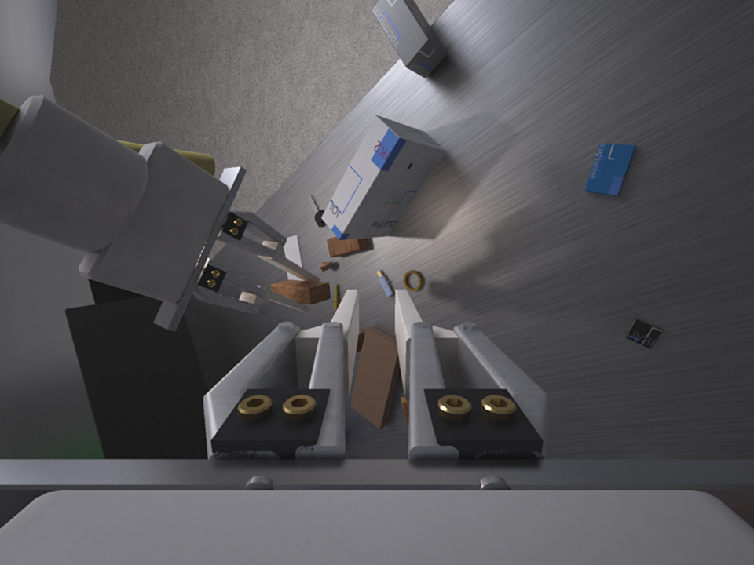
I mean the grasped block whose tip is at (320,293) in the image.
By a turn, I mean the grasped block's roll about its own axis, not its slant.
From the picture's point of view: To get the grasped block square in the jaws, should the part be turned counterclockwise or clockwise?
Clockwise
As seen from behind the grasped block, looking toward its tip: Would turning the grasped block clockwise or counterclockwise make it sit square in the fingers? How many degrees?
31° counterclockwise
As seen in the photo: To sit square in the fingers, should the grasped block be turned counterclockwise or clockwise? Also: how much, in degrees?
31° clockwise
